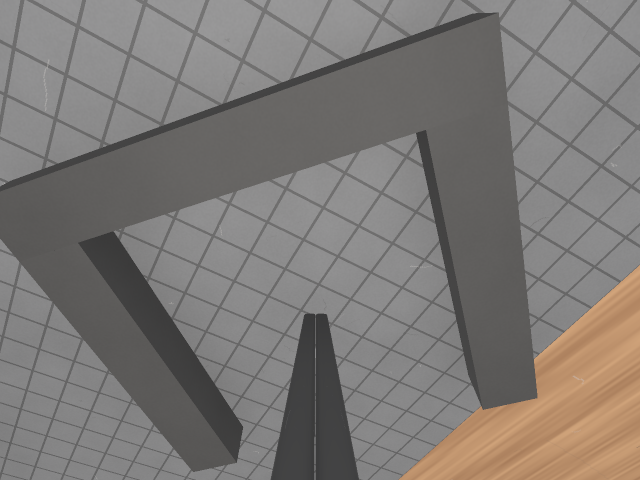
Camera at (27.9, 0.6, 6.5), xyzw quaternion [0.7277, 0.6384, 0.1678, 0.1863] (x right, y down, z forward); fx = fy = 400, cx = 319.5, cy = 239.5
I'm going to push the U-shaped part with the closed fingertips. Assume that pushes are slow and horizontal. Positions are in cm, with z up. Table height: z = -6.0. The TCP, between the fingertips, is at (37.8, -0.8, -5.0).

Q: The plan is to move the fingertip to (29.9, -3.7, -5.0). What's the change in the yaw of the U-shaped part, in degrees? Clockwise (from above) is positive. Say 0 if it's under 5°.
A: 0

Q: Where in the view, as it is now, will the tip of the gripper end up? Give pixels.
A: (175, 121)
